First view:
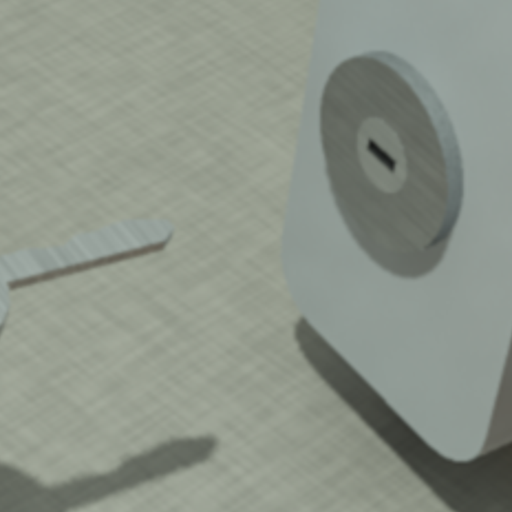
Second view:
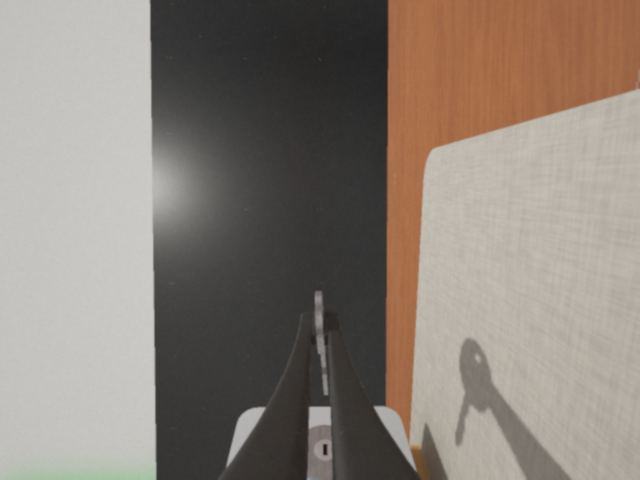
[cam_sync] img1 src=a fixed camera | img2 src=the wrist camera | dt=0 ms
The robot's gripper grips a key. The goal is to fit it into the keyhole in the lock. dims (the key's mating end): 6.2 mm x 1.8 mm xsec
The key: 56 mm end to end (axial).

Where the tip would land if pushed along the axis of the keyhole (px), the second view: [325, 451]
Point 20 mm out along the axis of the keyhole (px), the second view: [325, 421]
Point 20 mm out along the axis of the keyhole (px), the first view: [277, 193]
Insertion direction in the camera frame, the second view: [-0.01, 0.94, 0.34]
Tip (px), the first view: [170, 228]

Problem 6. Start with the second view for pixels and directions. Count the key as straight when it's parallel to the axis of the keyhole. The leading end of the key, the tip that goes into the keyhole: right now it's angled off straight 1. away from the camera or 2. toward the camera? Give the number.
1

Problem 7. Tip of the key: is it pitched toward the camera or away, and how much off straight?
Away, 3°
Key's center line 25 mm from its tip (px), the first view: [23, 266]
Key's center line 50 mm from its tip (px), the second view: [319, 308]
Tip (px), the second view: [326, 393]

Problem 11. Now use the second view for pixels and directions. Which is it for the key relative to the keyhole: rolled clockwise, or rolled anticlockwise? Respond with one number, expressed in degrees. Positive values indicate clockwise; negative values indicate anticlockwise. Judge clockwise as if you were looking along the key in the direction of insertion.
1

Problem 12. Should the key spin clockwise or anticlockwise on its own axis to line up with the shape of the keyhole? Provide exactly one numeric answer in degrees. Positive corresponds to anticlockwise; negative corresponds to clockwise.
1

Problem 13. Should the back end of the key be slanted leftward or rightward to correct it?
It should be slanted rightward.

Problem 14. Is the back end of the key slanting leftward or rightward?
It slants leftward.
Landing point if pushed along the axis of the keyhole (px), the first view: [378, 151]
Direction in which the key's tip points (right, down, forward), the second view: [0.07, 0.92, 0.38]
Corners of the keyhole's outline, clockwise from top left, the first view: [369, 137], [396, 161], [393, 173], [367, 149]
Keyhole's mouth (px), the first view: [381, 155]

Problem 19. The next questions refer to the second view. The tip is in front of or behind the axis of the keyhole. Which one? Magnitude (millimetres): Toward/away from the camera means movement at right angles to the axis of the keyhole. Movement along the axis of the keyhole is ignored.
In front, 0.8 mm
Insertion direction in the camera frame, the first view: [0.83, -0.32, 0.45]
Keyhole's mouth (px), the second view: [325, 449]
